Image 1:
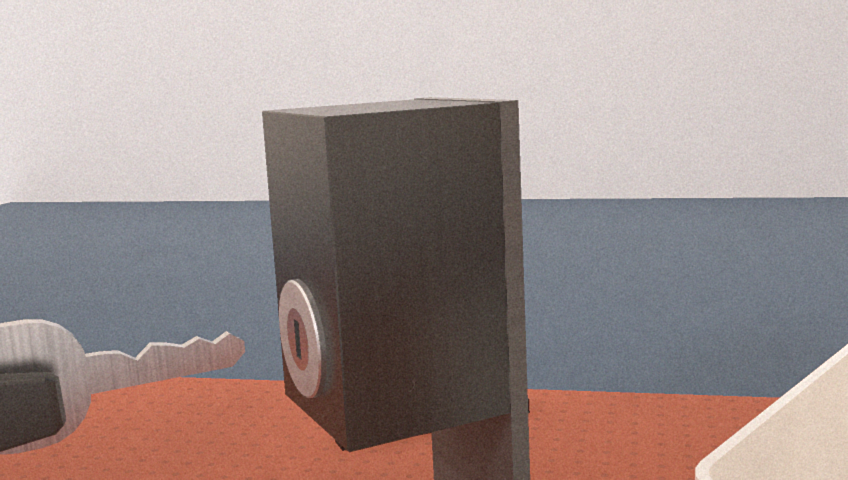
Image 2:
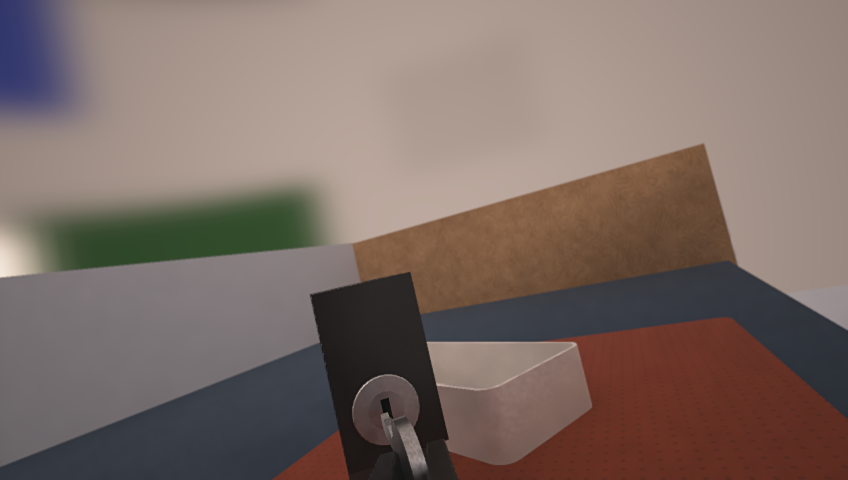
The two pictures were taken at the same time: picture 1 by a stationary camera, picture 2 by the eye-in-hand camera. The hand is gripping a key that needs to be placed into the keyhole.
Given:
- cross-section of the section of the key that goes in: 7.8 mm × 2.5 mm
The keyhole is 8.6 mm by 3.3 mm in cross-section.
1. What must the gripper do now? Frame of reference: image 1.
Shift the key 1 mm down in the image and 3 mm closer to the camera. Then slide it straight in.
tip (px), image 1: (243, 345)
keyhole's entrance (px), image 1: (297, 339)
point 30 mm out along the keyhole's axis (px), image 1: (158, 365)
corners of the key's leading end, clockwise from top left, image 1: (241, 338), (244, 341), (245, 351), (242, 348)
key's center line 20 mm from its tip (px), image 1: (148, 362)
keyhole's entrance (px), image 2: (386, 410)
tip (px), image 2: (385, 420)
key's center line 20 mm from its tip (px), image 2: (395, 439)
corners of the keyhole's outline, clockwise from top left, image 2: (380, 400), (388, 397), (393, 420), (385, 422)
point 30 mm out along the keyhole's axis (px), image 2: (403, 434)
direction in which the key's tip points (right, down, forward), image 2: [-0.25, 0.11, 0.96]
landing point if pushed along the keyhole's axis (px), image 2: (379, 411)
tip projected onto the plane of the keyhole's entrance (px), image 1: (293, 335)
